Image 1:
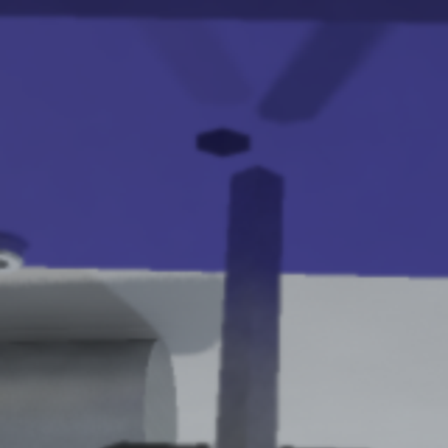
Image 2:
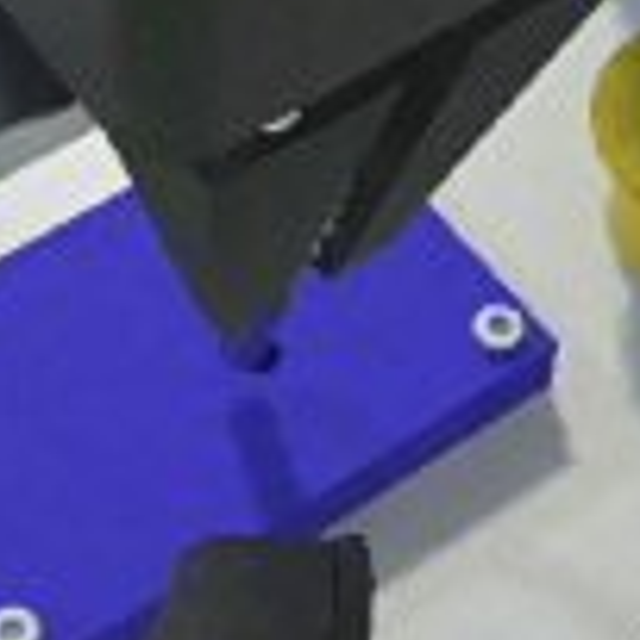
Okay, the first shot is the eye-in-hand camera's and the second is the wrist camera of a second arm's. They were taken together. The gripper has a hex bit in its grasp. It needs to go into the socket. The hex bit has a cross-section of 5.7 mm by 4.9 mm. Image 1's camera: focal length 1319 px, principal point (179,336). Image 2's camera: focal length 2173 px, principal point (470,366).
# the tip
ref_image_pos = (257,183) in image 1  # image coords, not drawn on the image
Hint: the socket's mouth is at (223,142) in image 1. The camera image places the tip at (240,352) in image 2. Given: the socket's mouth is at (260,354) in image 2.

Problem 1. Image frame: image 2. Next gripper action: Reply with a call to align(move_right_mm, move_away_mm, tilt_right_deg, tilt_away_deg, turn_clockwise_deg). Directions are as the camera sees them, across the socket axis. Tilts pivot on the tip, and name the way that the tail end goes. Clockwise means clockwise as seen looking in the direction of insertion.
align(2.4, 2.5, -10, 15, 0)
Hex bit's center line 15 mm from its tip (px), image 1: (251,308)
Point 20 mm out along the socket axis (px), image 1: (215,339)
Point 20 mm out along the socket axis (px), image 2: (255,265)
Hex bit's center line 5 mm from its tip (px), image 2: (246,339)
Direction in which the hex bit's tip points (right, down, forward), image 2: [-0.25, 0.30, 0.92]
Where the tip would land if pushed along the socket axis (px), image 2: (241,372)
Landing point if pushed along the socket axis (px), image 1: (258,139)
